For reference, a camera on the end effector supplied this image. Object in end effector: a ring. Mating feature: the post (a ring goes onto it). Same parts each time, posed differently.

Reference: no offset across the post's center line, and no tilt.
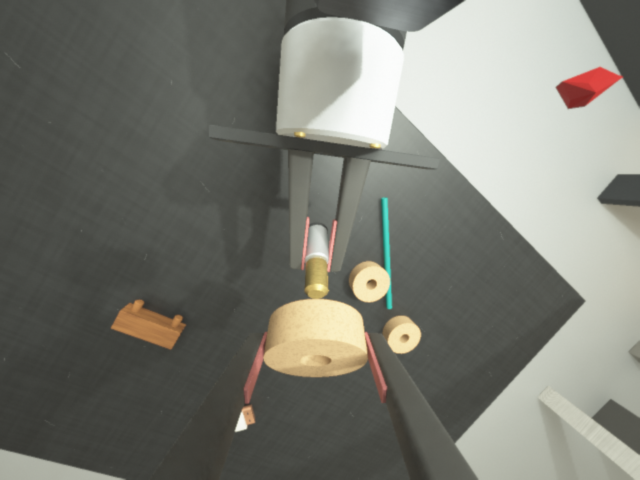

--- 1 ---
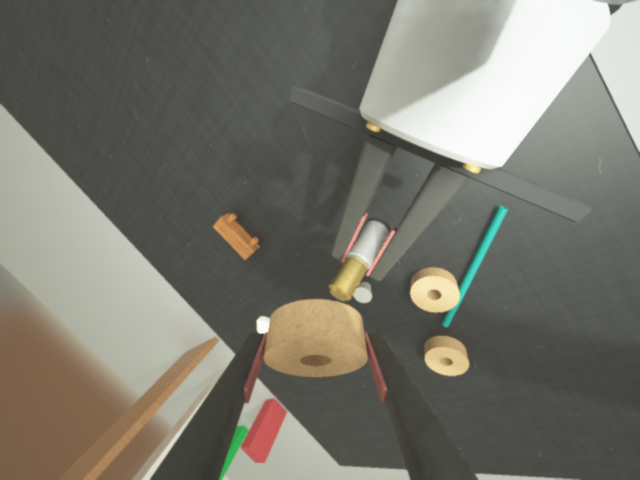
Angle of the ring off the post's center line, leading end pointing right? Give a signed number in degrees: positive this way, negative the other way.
-29
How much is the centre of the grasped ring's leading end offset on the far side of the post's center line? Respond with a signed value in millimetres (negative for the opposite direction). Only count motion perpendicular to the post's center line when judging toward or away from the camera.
+0.4
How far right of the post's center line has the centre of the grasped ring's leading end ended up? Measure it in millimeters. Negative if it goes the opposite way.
-2.0
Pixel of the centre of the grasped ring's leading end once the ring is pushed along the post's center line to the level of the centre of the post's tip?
(334, 293)
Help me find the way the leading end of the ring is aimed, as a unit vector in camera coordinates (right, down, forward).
[0.00, -0.69, 0.72]
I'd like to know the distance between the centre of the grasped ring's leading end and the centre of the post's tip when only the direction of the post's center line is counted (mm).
17.2 mm

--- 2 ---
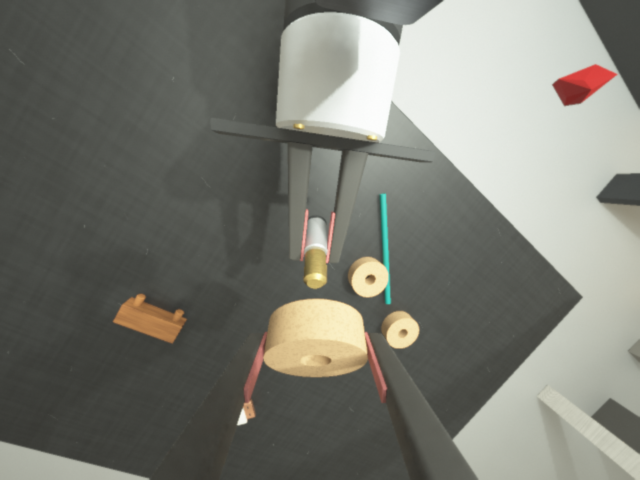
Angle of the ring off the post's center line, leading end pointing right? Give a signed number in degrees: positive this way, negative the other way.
0
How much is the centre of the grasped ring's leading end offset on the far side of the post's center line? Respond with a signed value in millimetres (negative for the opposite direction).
+1.4
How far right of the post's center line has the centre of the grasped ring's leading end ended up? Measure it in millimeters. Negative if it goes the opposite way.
+0.7
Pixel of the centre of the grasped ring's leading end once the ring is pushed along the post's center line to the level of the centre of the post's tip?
(316, 285)
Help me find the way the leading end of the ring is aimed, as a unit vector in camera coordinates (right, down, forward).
[0.00, -0.69, 0.72]
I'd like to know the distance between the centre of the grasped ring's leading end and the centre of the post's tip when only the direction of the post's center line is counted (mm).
21.9 mm

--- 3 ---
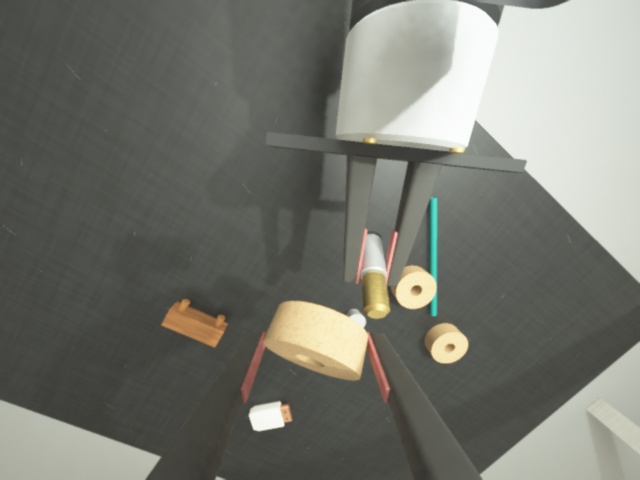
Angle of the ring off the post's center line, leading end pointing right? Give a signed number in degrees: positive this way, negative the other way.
+14
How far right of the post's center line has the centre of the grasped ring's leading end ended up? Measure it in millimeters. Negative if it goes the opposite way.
-26.2
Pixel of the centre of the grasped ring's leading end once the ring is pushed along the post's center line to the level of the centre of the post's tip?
(322, 311)
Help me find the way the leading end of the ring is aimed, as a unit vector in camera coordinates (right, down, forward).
[0.31, -0.75, 0.59]
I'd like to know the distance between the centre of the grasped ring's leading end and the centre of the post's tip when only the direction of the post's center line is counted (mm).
6.2 mm

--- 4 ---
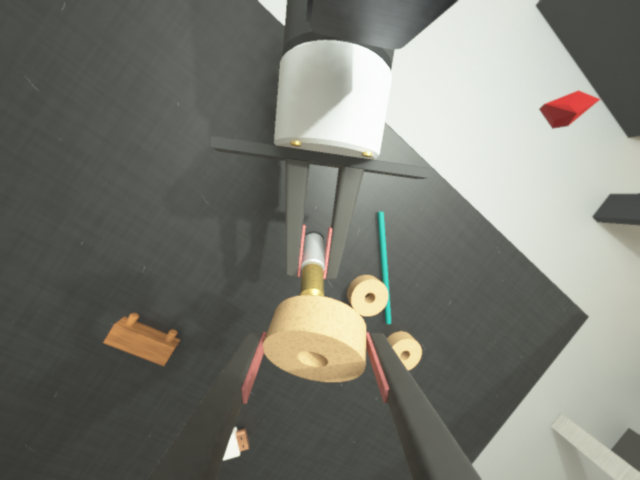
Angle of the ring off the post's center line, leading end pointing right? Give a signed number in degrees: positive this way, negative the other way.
+10
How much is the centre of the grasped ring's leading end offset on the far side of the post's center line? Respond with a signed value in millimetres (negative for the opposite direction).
-0.3
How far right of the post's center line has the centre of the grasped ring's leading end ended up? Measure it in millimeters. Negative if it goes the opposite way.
+3.9
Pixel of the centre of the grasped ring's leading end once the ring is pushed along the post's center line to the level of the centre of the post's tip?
(319, 299)
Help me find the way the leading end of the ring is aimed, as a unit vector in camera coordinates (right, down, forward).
[0.17, -0.62, 0.77]
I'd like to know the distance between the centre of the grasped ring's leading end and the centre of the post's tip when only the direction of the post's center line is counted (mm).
14.3 mm

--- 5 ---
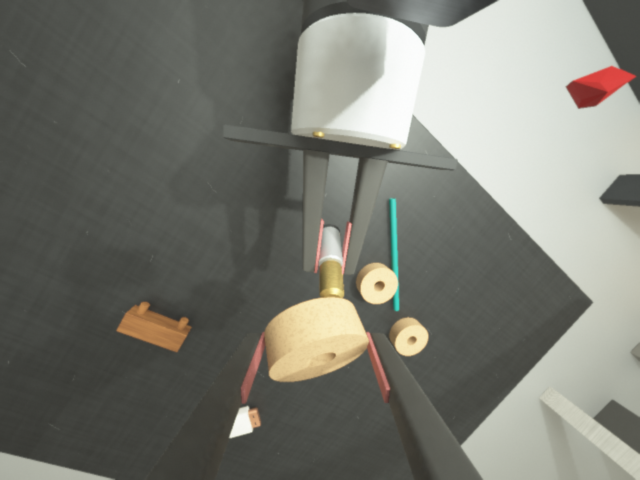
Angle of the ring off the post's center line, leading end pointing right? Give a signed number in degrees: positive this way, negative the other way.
-16
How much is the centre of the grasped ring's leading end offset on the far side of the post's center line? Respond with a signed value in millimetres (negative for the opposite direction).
+0.9
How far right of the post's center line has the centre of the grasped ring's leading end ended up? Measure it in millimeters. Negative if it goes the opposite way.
-10.4
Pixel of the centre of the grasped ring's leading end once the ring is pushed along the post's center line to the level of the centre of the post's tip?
(311, 299)
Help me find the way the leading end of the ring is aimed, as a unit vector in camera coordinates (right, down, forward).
[-0.28, -0.68, 0.68]
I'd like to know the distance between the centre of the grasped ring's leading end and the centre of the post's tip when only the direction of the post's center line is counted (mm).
13.2 mm

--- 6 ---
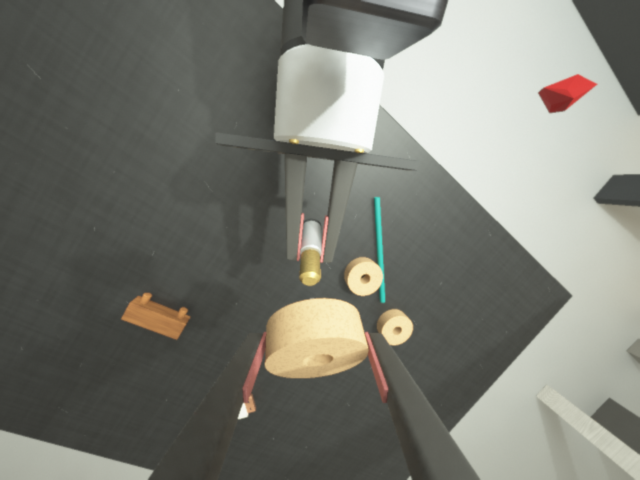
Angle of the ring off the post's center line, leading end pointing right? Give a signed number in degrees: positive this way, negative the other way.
-7
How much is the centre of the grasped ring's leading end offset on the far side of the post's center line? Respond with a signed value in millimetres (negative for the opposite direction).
-8.3
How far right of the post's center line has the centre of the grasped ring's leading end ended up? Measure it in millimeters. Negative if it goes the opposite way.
+2.7
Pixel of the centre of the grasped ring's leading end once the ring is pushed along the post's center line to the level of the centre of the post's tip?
(314, 272)
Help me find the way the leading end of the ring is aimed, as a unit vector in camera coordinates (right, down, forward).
[-0.12, -0.69, 0.72]
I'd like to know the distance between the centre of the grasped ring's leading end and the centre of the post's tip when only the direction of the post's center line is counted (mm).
30.7 mm
